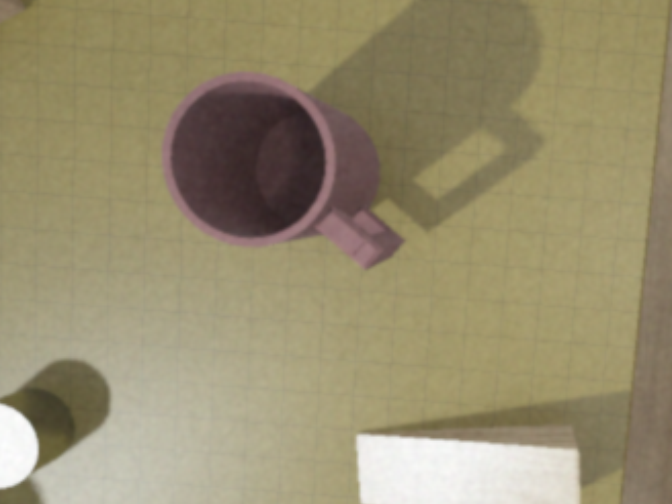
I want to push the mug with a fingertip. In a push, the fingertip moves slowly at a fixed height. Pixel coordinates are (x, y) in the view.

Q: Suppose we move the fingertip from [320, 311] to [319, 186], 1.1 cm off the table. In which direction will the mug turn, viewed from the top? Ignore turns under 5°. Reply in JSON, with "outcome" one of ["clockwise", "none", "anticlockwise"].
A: {"outcome": "none"}

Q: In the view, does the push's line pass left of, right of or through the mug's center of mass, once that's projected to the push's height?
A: Through it

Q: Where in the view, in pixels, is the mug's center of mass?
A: [301, 176]

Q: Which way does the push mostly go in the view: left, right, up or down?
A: up
